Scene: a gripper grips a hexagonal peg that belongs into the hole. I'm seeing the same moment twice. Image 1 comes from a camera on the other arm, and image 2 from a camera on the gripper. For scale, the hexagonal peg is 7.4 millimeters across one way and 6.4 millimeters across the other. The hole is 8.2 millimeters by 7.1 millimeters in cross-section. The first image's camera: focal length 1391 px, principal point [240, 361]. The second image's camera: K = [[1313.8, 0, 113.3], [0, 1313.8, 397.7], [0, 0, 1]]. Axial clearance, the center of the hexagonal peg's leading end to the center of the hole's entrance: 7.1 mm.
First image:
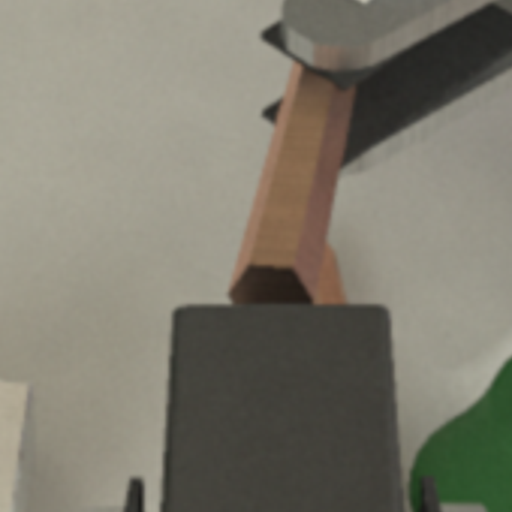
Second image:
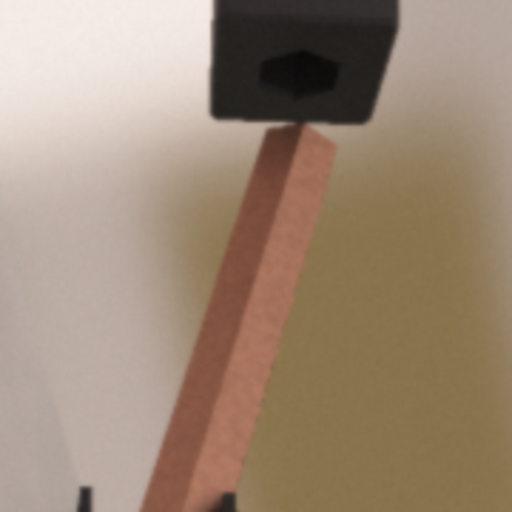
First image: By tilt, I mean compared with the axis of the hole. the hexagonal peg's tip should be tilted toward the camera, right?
no

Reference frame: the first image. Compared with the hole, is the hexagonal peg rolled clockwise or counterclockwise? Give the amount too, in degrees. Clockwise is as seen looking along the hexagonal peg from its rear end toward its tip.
0°
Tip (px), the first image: [270, 298]
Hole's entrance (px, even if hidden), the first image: [281, 365]
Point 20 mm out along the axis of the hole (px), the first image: [280, 192]
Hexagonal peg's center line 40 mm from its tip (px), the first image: [319, 92]
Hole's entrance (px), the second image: [298, 75]
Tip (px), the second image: [299, 149]
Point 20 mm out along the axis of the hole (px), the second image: [297, 276]
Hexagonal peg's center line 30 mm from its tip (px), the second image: [208, 439]
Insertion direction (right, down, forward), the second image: [0.05, -0.94, 0.34]
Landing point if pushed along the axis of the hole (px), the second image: [299, 81]
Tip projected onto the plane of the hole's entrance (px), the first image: [270, 364]

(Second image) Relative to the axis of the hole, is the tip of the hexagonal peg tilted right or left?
Right

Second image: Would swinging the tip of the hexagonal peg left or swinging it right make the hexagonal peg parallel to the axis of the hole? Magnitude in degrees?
Left, 14°
